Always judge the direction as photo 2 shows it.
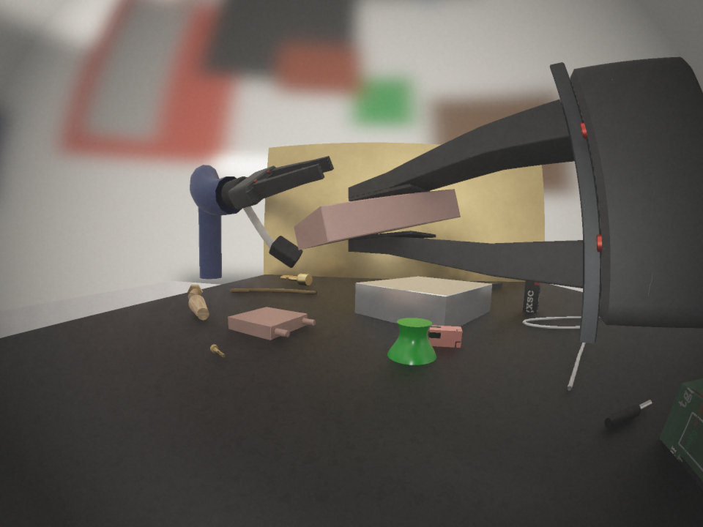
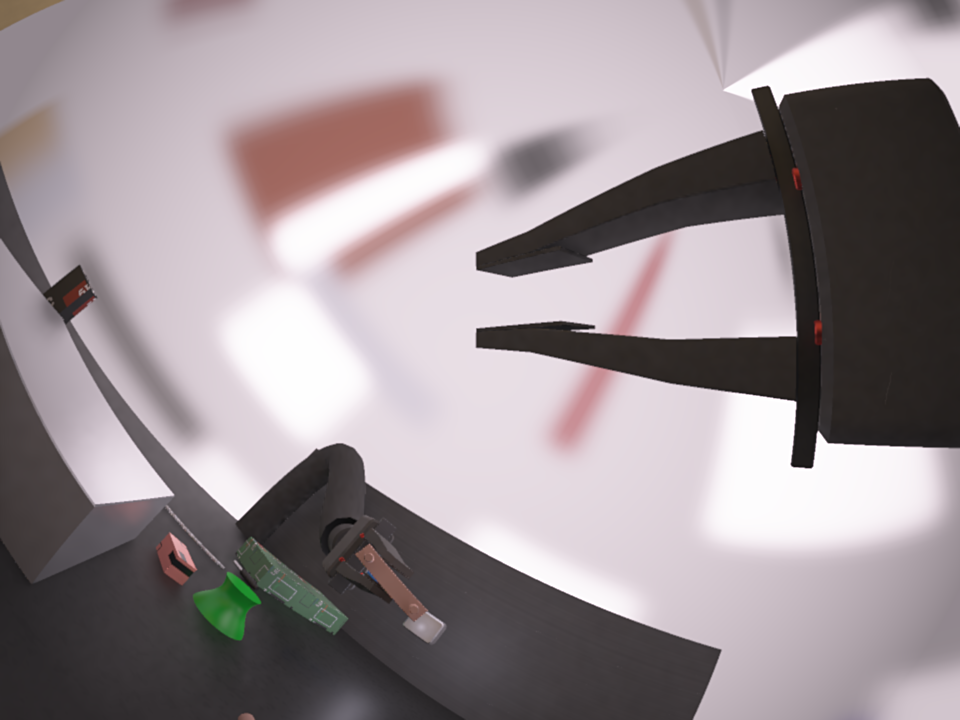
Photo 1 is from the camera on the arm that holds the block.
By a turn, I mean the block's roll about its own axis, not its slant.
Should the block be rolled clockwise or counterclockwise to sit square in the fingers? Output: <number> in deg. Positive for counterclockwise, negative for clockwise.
+13
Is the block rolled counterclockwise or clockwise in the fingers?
clockwise
